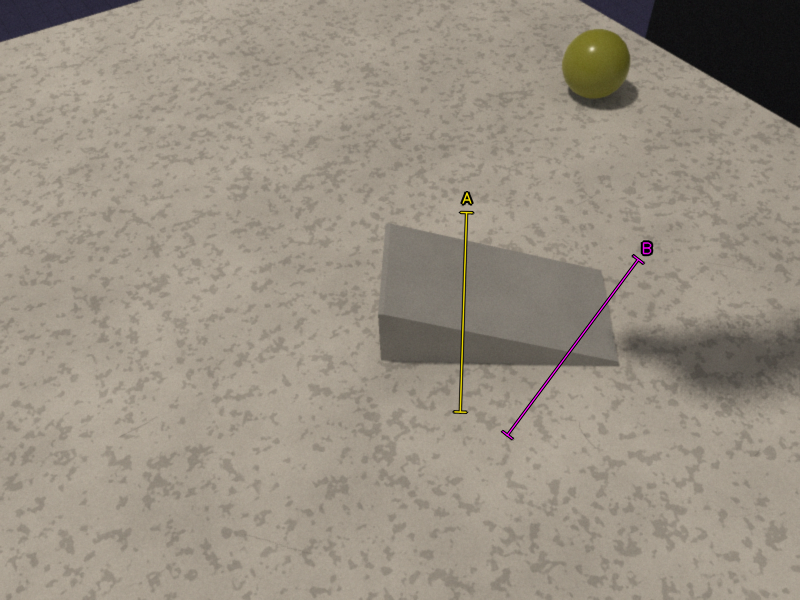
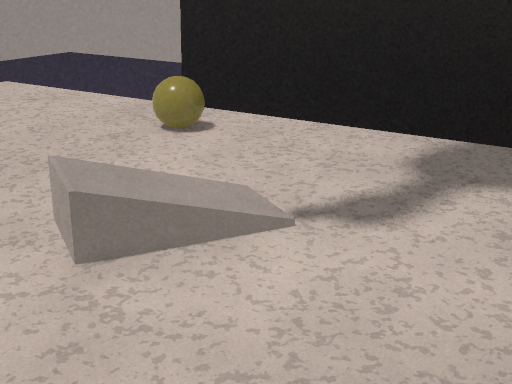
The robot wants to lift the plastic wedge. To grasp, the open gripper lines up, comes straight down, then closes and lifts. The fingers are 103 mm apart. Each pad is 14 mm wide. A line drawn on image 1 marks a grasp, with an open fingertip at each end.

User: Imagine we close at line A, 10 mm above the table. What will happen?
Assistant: It's held firmly, and lifts cleanly.
